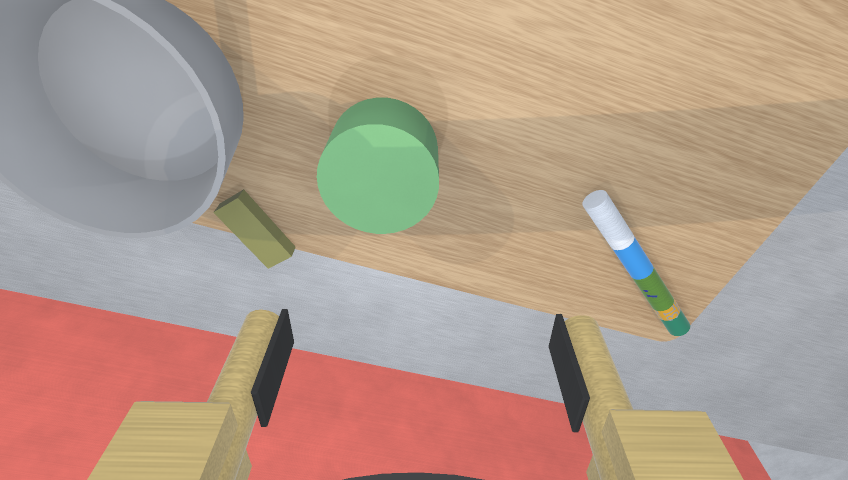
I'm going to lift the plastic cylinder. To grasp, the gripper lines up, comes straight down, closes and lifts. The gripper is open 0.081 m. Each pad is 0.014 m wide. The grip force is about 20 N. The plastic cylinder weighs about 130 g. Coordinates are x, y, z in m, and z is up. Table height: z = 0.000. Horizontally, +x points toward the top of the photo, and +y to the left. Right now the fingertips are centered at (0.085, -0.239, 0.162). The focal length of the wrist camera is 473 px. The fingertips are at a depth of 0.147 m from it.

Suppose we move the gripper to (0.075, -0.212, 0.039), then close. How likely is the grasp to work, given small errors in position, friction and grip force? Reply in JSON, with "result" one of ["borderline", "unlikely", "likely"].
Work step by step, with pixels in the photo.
Open fingertips: (299, 175) and (450, 178)
Their height above the table: 0.039 m
Way in: clear.
The fingers overlap it by 0.003 m from their tips.
Width at the pads: 0.065 m
Once gripped, the pads press on it head-on.
Weight: about 130 g
Center of mass: (381, 165), 0.002 m horizontally from the middle of where it's gripped
The pads can hold that.
Answer: {"result": "likely"}
